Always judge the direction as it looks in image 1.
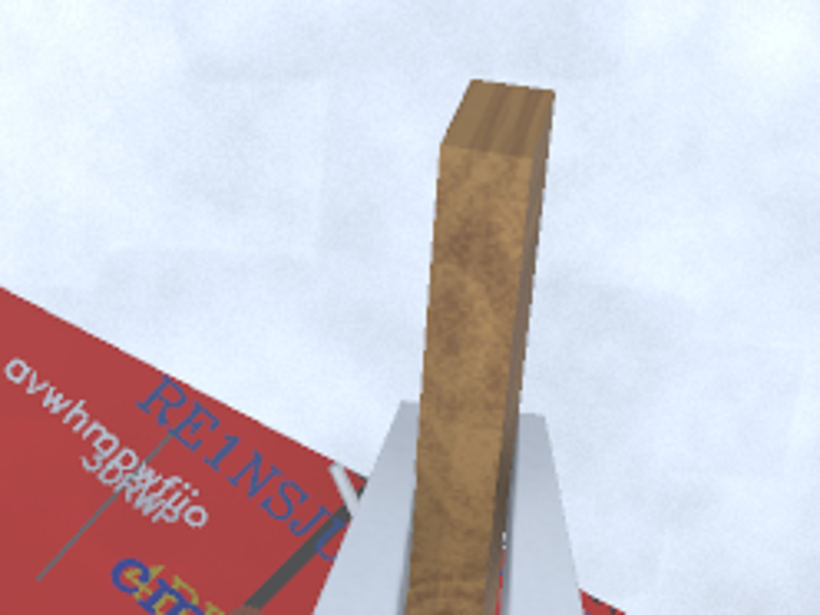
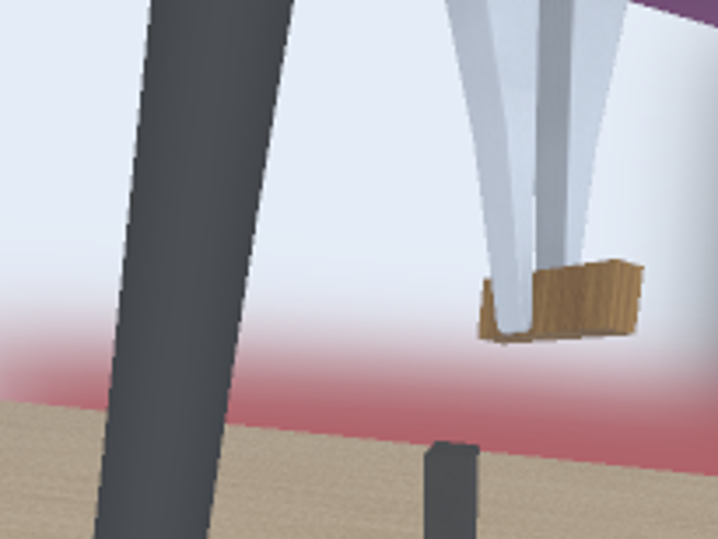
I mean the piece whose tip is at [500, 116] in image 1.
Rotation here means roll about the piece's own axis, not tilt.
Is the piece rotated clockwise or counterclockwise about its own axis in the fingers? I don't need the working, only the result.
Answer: Clockwise
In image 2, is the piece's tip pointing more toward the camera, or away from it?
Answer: Toward
